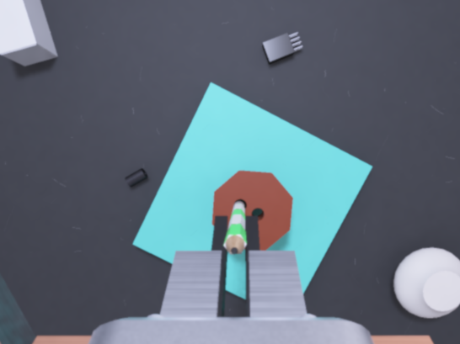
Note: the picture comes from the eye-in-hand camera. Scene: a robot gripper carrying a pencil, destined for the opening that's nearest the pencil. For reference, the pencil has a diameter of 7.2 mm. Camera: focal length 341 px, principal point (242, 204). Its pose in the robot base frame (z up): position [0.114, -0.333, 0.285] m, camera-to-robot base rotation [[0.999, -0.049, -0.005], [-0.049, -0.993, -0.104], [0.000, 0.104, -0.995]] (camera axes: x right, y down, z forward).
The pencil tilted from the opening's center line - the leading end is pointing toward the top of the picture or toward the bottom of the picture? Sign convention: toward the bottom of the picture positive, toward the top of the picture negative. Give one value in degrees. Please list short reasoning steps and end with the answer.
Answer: Leading end at (239, 206)
50 mm back along its center line: (238, 216)
If it were straight, that would be at (238, 216)
The difference has a component of 0.6 px toward the top of the picture
At about 1.9 px/mm, that's 0.6 / 1.9 = 0.3 mm
Its back end leans asin(0.3 / 50) = 0° that way
Answer: 0
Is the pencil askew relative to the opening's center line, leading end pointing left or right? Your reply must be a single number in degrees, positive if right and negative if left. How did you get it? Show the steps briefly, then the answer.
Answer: Leading end at (239, 206)
50 mm back along its center line: (238, 216)
If it were straight, that would be at (238, 216)
The difference has a component of 0.0 px left
At about 1.92 px/mm, that's 0.0 / 1.92 = 0.0 mm
Its back end leans asin(0.0 / 50) = 0° that way
Answer: 0
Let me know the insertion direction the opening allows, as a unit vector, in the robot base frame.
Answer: [0.00, 0.00, -1.00]
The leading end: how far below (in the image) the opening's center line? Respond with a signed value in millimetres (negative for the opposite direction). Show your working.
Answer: Leading end at (239, 206), opening at (240, 205)
Gap along the axis ≈ 9.8 mm
Pushed straight in, it lands at (239, 205)
Its miss has a component of 0.5 px toward the top of the picture
Scale that way ≈ 1.43 px/mm
Offset = 0.5 / 1.43 = 0.3 mm
Answer: -0.3
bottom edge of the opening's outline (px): (240, 211)
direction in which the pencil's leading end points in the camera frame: [0.00, -0.10, 1.00]
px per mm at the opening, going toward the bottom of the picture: 1.4
